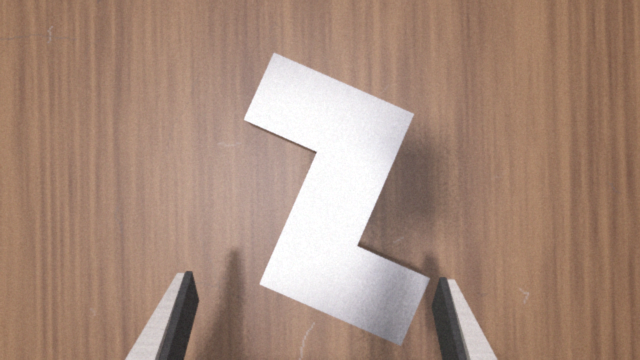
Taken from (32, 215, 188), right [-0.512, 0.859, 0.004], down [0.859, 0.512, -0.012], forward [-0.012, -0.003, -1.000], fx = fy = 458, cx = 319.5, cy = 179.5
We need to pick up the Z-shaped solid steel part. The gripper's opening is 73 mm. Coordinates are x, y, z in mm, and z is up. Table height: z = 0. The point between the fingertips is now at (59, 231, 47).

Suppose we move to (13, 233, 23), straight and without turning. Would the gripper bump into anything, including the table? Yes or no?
No

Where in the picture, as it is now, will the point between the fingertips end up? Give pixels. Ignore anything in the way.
(388, 165)

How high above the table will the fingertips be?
23 mm

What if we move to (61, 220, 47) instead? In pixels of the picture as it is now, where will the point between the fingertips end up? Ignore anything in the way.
(280, 275)
